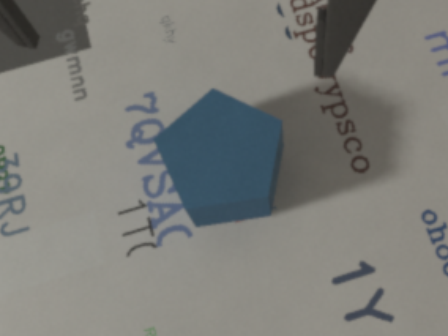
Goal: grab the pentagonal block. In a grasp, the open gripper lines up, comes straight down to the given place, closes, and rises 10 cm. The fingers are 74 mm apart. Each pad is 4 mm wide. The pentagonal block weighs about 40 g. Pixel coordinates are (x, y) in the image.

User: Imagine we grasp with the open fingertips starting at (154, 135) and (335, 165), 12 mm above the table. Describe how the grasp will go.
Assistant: It's held firmly, and lifts cleanly.
